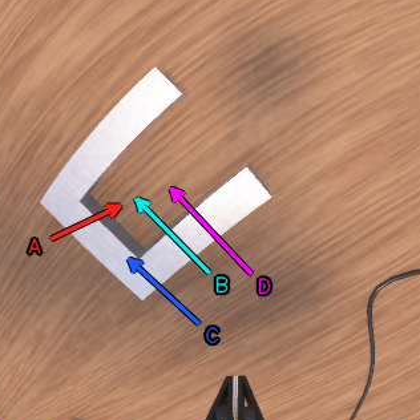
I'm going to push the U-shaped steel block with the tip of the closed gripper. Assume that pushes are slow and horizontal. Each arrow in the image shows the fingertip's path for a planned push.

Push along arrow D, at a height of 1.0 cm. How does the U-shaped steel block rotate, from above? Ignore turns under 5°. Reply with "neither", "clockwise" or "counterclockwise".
counterclockwise
